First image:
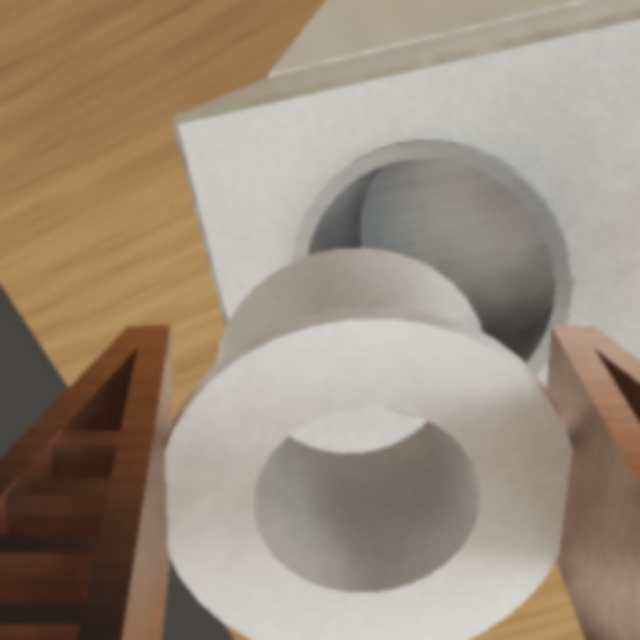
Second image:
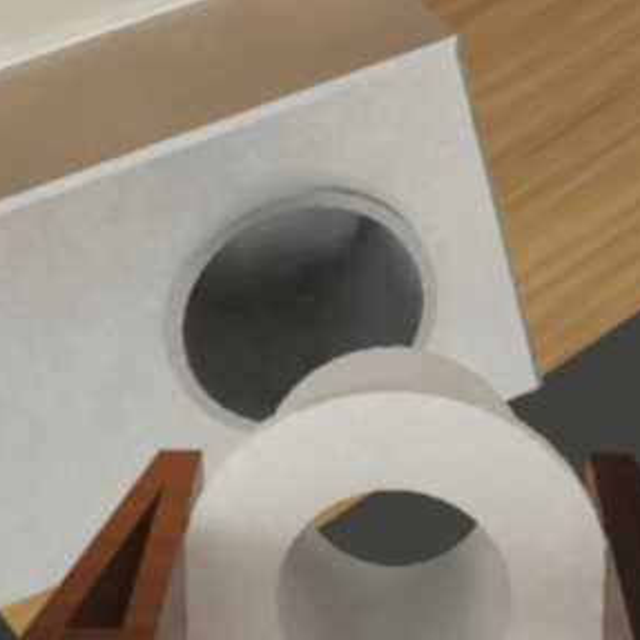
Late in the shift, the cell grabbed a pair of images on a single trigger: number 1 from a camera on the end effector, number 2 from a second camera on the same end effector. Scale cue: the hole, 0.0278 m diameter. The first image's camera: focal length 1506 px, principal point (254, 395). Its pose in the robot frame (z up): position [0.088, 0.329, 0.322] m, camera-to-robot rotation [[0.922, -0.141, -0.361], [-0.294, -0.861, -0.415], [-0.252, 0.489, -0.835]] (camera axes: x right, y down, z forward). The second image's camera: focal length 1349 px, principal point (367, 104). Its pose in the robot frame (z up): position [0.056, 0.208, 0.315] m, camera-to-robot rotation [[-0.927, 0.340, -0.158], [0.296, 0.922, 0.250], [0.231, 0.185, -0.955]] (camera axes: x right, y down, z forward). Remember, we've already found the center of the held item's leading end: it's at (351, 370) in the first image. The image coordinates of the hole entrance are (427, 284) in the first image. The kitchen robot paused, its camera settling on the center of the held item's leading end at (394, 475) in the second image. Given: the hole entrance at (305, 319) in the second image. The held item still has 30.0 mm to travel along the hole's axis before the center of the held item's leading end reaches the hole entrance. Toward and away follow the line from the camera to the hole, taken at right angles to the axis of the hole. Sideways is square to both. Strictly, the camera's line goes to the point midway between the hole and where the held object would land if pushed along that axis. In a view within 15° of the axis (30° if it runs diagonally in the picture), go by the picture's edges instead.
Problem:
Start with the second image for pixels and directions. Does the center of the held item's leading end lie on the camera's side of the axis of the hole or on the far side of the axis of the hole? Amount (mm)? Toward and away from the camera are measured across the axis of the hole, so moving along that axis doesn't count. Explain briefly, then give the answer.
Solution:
The second image: leading end at (394, 475), hole at (305, 319)
The first image: leading end at (351, 370), hole at (427, 284)
Let g be the gap along the axis, d the offset away from the second image's camera, and s the offset to the right in the second image
s ≈ 1.1 mm
In the second image it looks 16.4 mm out along the axis: 0.55 g + 0.83 d - 0.01 s = 16.4
In the first image it looks 10.4 mm out along the axis: 0.31 g - 0.52 d + 0.8 s = 10.4
Solving: g = 30.3 mm, d = -0.3 mm
Answer: 0.3 mm to the camera's side

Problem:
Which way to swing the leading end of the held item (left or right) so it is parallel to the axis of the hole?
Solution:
left

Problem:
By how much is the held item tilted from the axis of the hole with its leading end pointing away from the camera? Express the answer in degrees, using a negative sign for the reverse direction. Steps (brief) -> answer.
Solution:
Leading end at (394, 475)
20 mm back along its center line: (393, 590)
If it were straight, that would be at (471, 629)
The difference has a component of 56.8 px towards the camera
At about 9.4 px/mm, that's 56.8 / 9.4 = 6.0 mm
Its rear end leans asin(6.0 / 20) = 17° that way, so its leading end points away from the camera
Answer: 17

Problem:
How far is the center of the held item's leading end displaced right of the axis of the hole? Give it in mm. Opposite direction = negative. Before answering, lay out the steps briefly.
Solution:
Leading end at (394, 475), hole at (305, 319)
Gap along the axis ≈ 30.0 mm
Pushed straight in, it lands at (313, 312)
Its miss has a component of 9.5 px right
Scale that way ≈ 9.01 px/mm
Offset = 9.5 / 9.01 = 1.1 mm
Answer: 1.1
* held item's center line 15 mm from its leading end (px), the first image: (361, 460)
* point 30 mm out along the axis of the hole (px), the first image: (361, 364)
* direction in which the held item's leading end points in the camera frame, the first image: [0.00, -0.52, 0.86]
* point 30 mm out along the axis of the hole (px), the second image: (385, 482)
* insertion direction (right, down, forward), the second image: [-0.28, -0.36, 0.89]
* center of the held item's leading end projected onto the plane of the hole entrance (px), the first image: (418, 289)
